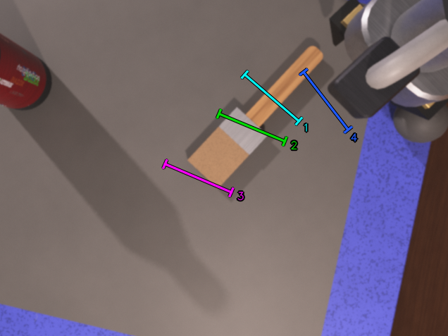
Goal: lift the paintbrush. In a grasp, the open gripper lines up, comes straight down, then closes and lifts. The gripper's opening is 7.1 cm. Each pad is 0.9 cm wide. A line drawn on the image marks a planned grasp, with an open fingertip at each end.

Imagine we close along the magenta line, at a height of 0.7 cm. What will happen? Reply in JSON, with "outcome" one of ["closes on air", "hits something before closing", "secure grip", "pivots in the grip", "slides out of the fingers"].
{"outcome": "slides out of the fingers"}
